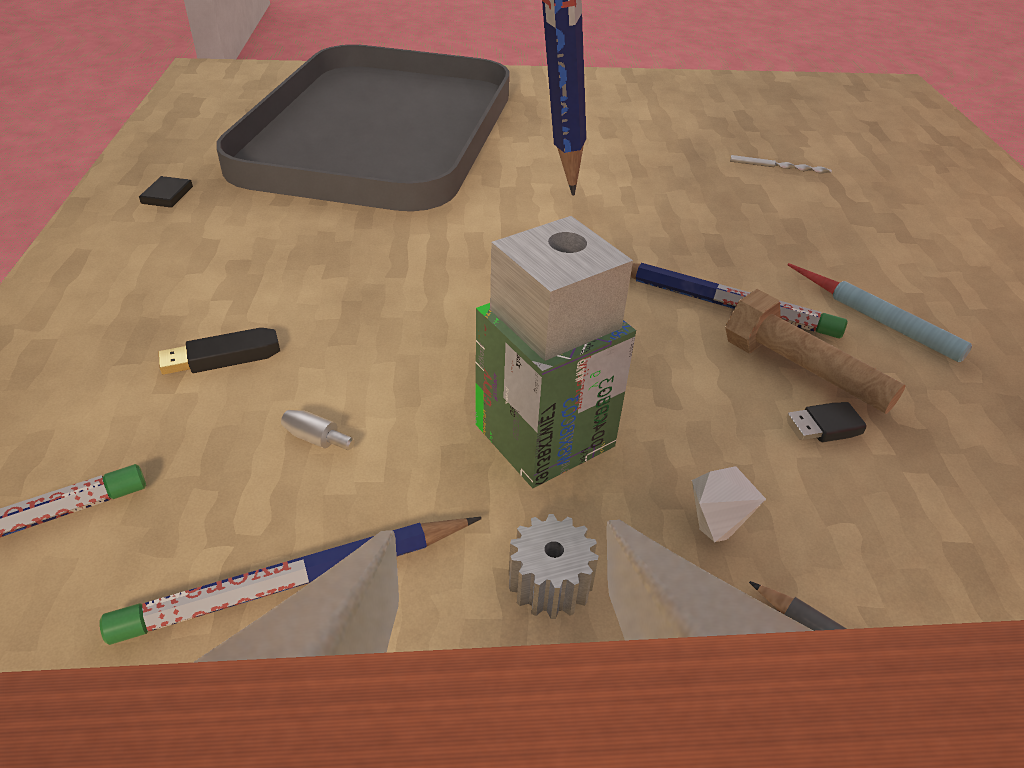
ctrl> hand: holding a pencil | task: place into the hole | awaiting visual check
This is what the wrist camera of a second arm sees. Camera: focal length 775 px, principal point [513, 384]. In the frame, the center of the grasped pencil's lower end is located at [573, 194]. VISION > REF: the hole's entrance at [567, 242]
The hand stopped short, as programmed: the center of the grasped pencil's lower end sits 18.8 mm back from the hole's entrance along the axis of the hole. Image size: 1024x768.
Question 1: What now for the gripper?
Swing the pencil's back end 6 deg right and 18 deg away from the camera, pivoting on its bottom. Then slide it straight in.
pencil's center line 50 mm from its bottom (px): [565, 64]
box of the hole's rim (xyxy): [548, 232, 587, 252]
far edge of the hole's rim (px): [568, 232]
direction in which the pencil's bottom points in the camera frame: [0.11, 0.51, 0.85]
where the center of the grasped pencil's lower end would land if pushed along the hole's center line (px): [568, 243]
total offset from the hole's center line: 0.7 mm
